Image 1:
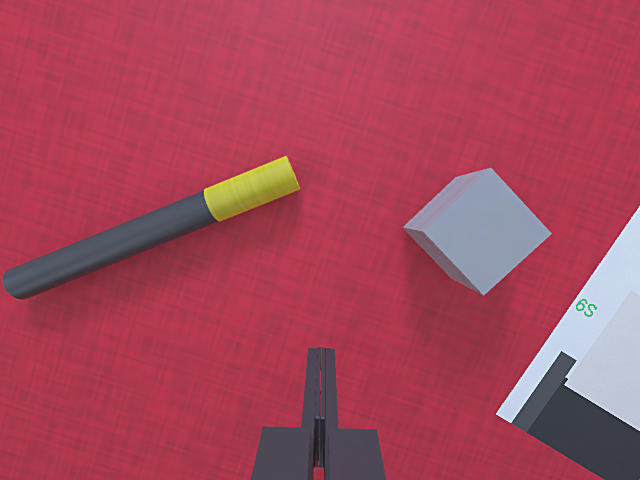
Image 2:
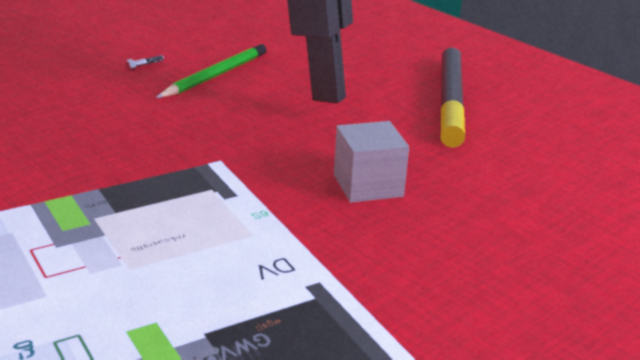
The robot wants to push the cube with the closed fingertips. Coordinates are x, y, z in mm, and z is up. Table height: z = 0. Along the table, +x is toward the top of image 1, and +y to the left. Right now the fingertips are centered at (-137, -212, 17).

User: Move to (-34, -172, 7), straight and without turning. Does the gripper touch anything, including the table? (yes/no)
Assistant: yes

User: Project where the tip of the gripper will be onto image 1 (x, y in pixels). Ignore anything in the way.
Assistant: (233, 139)

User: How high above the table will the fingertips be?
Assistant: 7 mm

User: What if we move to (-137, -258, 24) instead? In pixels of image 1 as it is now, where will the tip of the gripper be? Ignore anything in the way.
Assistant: (428, 375)

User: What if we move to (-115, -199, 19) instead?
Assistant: (293, 321)

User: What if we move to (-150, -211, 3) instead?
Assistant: (319, 380)

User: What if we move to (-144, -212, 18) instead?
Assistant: (321, 382)
